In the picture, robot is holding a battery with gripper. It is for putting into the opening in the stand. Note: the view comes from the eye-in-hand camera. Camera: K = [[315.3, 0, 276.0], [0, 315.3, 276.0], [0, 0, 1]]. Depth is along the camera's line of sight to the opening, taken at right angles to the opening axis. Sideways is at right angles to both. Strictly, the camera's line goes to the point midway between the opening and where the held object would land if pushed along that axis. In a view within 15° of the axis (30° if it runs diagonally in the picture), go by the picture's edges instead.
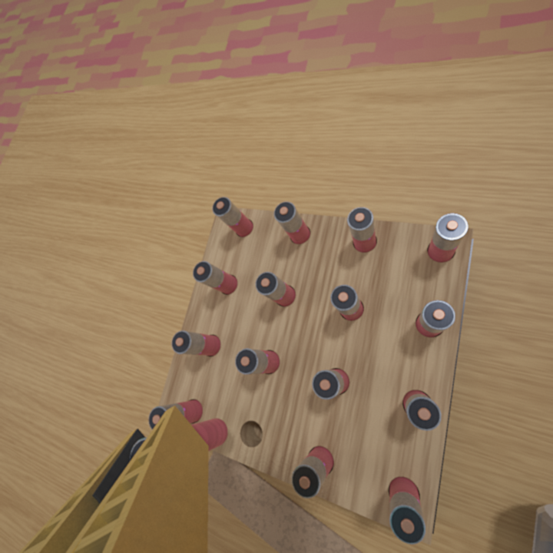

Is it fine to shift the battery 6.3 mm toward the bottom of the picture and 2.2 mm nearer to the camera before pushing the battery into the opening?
Not yet. Swing the battery's tail end 3.0° further from the camera, pivoting on its tip. Then make that move, and push it straight in.
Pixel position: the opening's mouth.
[251, 433]
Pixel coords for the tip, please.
[216, 432]
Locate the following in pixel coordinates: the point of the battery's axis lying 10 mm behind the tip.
[204, 436]
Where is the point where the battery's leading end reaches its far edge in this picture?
[205, 436]
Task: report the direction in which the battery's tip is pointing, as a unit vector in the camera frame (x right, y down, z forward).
[0.28, 0.28, 0.92]
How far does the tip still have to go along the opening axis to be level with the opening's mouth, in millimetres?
25.3 mm
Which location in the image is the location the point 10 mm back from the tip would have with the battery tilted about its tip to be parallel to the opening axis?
[203, 437]
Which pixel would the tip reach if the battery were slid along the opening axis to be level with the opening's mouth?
[242, 421]
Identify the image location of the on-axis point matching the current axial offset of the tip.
[225, 446]
